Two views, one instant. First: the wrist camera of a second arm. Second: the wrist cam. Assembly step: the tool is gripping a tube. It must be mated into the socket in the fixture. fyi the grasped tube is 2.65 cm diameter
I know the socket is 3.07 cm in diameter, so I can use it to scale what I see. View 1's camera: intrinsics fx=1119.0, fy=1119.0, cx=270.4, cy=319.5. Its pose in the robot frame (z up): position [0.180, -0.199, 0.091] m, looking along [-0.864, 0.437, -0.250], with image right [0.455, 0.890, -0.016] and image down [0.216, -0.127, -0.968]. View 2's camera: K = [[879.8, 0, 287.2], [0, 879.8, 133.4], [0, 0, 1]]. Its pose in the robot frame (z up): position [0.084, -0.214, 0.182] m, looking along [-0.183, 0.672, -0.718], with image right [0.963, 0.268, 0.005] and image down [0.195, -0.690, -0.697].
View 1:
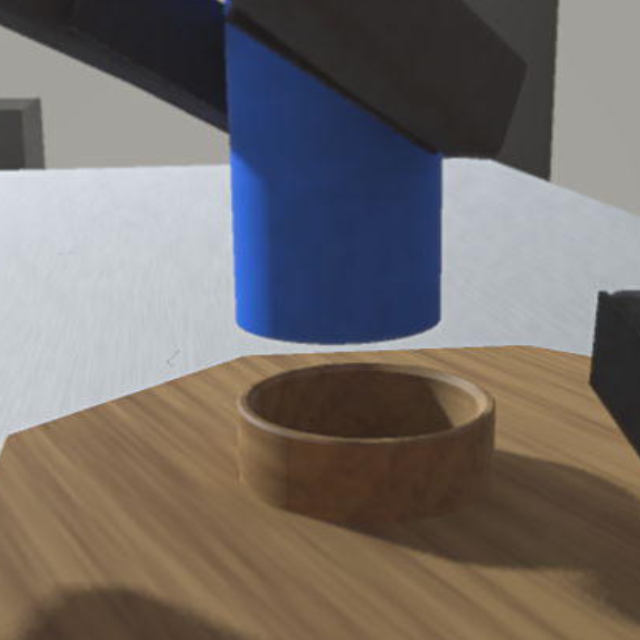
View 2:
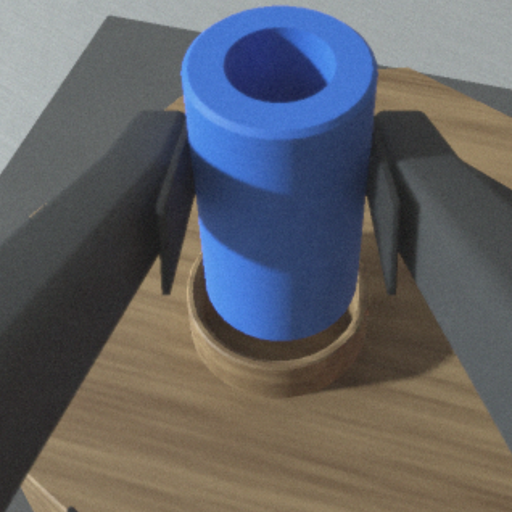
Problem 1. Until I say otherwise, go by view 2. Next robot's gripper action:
Shift the tube 6 mm farther from the camera. Then slide it straight in.
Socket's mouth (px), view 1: (365, 397)
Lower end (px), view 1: (337, 316)
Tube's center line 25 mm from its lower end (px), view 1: (335, 121)
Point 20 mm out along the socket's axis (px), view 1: (366, 252)
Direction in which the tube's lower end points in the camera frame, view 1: [0.03, 0.97, 0.25]
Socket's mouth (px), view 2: (278, 286)
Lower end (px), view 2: (281, 273)
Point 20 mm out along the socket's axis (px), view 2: (278, 220)
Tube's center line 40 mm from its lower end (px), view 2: (280, 112)
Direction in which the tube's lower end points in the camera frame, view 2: [0.00, 0.69, 0.73]
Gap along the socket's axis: 12 mm
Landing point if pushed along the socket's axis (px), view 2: (281, 313)
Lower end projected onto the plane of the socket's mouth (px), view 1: (337, 408)
